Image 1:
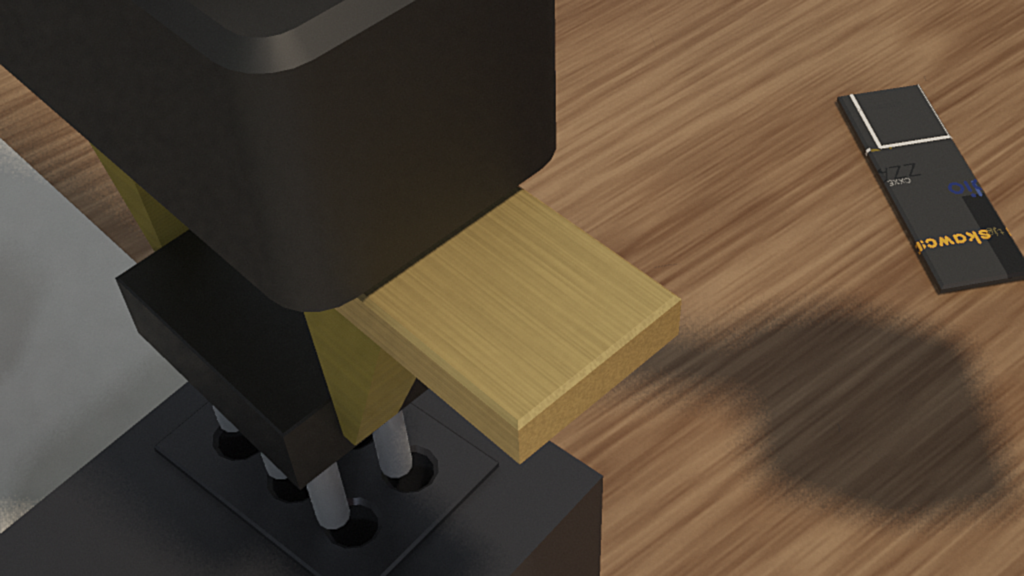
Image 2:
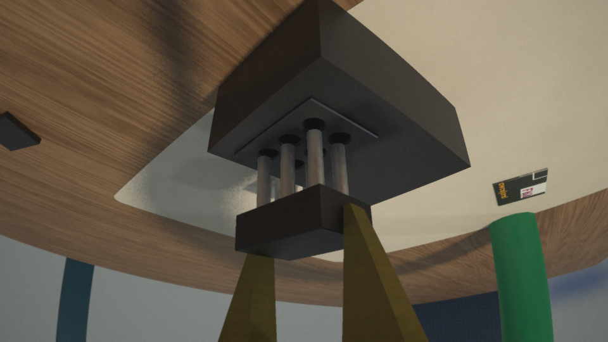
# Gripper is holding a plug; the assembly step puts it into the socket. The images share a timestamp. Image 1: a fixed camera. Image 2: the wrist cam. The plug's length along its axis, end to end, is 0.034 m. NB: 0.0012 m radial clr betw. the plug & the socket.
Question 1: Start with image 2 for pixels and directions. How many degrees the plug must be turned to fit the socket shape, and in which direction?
6° counterclockwise
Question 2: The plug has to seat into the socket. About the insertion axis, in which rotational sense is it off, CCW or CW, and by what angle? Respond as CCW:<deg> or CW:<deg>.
CW:6
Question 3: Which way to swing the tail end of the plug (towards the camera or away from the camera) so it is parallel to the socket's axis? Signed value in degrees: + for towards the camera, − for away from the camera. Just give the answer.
+1
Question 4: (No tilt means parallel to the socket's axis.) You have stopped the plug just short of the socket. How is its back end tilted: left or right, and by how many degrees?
Right, 2°
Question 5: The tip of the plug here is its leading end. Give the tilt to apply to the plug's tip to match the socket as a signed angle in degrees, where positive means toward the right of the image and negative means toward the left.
+2°
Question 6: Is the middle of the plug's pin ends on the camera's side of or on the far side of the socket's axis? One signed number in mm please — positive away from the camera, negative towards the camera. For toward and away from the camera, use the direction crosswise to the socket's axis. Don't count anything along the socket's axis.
+1
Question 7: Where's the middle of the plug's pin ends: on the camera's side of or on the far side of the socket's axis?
far side
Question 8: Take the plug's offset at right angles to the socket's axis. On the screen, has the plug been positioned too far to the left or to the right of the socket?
It has been positioned too far to the left.
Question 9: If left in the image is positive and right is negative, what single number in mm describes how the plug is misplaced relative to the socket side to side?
+1 mm
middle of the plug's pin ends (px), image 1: [314, 441]
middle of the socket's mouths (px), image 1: [324, 452]
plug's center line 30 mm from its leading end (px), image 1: [277, 315]
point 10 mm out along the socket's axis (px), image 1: [315, 413]
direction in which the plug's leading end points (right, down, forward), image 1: [0.05, 0.64, 0.76]
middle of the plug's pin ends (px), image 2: [299, 152]
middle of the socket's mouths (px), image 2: [303, 147]
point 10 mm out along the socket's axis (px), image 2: [303, 172]
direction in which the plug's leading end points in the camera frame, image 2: [-0.03, -0.90, 0.44]
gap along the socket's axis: 1 mm
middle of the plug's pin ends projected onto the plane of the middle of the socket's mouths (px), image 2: [299, 149]
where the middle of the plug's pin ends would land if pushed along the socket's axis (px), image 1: [315, 447]
